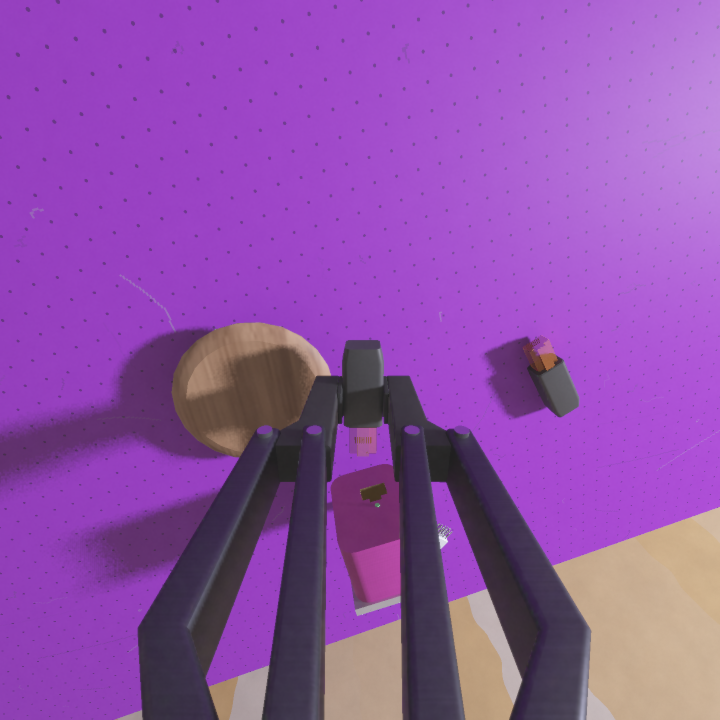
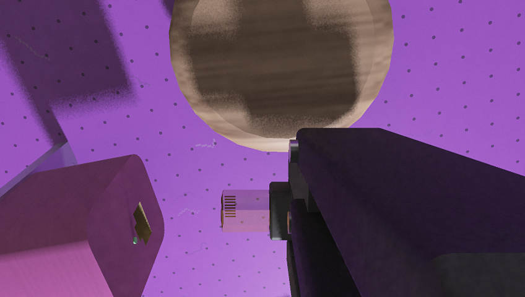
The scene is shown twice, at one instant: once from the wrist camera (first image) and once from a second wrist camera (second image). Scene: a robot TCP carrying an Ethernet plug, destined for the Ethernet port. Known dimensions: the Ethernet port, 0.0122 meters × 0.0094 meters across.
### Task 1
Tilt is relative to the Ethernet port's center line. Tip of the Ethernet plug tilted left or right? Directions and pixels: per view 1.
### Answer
Left
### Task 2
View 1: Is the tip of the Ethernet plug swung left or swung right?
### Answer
It's swung left.
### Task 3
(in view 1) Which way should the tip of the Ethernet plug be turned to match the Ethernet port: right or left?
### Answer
Right
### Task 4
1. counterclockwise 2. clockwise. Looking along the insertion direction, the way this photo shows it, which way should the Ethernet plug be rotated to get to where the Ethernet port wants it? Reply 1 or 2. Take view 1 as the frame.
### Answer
1
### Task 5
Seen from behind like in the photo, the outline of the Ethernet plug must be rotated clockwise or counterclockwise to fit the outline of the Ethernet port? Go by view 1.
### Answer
counterclockwise
